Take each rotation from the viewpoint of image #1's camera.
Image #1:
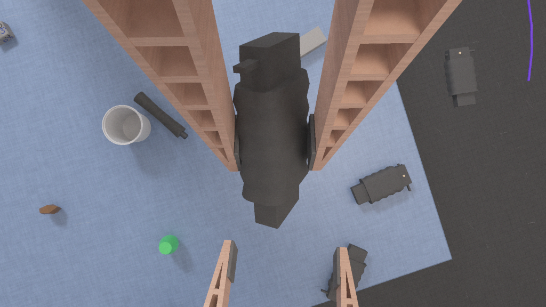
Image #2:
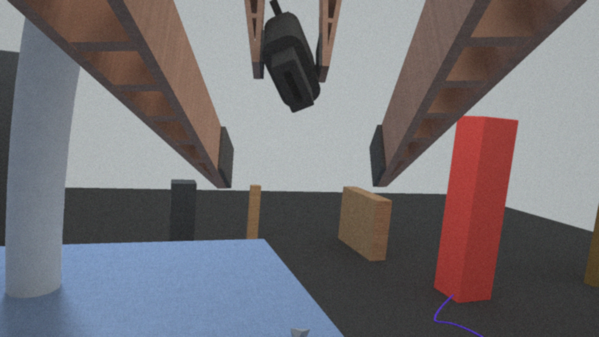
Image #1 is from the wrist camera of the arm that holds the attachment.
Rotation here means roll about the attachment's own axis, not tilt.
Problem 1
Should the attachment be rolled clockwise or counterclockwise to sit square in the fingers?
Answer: Counterclockwise
